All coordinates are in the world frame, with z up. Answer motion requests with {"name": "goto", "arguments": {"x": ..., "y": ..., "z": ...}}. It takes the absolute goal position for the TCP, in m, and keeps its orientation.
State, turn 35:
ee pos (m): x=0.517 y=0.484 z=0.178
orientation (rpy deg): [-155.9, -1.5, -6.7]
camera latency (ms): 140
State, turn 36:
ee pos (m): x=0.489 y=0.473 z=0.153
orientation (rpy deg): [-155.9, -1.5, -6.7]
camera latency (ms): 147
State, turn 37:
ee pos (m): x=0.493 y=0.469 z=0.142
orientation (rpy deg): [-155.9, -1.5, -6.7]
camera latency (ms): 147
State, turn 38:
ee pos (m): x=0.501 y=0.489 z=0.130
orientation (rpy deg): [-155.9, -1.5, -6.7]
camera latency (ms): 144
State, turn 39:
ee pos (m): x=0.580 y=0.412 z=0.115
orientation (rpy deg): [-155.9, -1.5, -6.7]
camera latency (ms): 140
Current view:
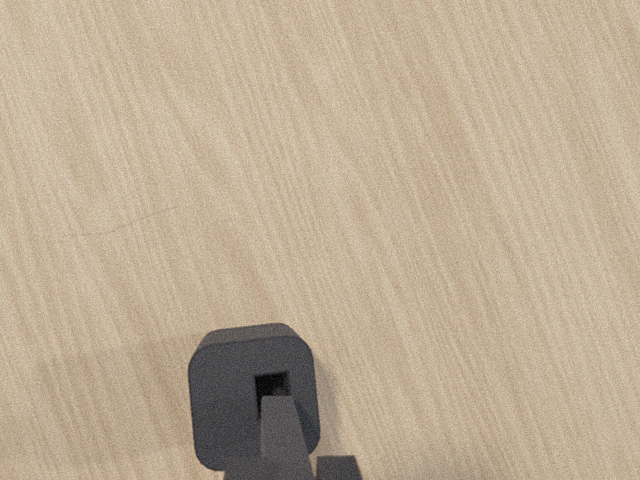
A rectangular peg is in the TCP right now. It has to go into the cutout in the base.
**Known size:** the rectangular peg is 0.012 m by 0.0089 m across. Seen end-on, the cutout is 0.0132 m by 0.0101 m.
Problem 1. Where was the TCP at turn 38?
x=0.501 y=0.489 z=0.130
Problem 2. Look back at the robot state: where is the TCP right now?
x=0.580 y=0.412 z=0.115
